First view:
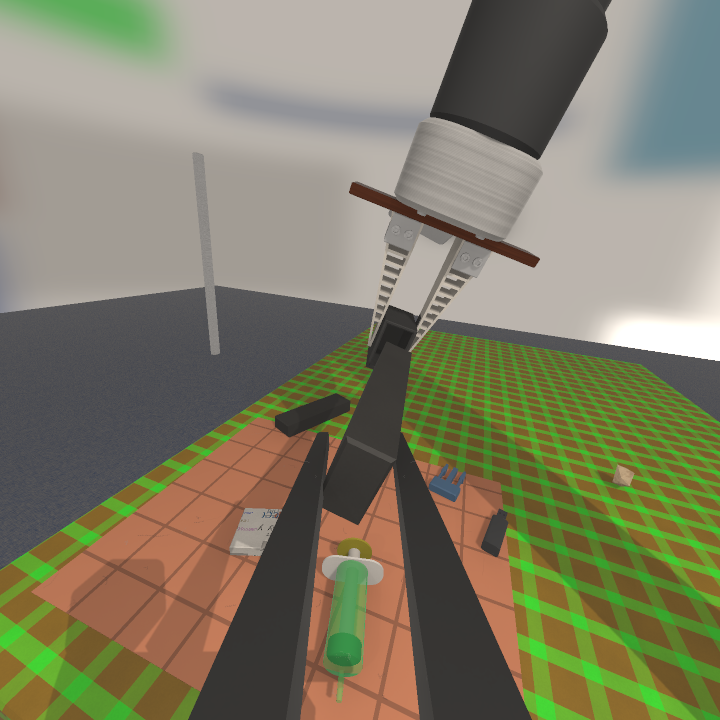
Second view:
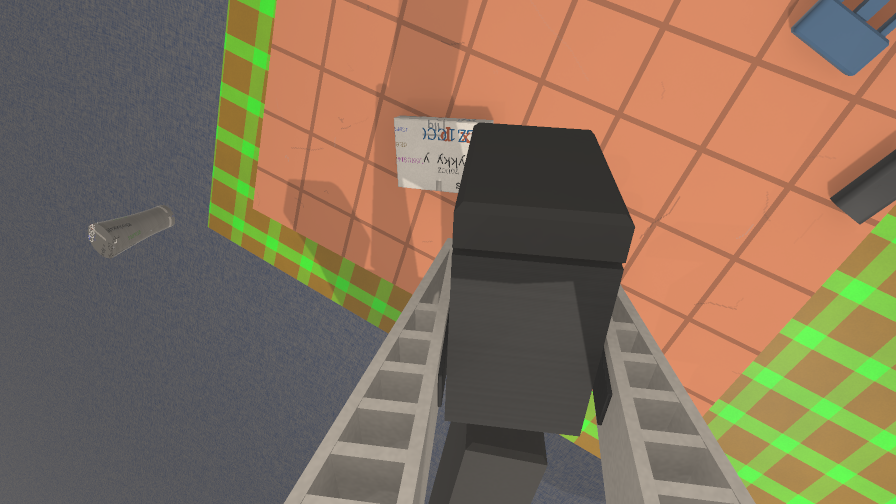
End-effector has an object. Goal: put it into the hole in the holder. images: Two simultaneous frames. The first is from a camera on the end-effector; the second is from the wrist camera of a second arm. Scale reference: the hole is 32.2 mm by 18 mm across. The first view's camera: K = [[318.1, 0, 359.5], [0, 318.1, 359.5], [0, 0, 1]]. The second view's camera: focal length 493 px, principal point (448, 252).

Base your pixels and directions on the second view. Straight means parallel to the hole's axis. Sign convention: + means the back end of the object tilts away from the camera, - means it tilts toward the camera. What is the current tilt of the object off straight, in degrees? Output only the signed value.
-3
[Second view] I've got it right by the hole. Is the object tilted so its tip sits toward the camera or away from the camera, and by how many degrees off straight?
Tip away from the camera, 3°
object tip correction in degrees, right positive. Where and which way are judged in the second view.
-8
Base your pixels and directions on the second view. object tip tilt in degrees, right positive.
8
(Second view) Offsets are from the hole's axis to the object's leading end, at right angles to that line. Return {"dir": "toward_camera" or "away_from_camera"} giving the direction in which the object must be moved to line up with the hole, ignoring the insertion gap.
{"dir": "toward_camera"}
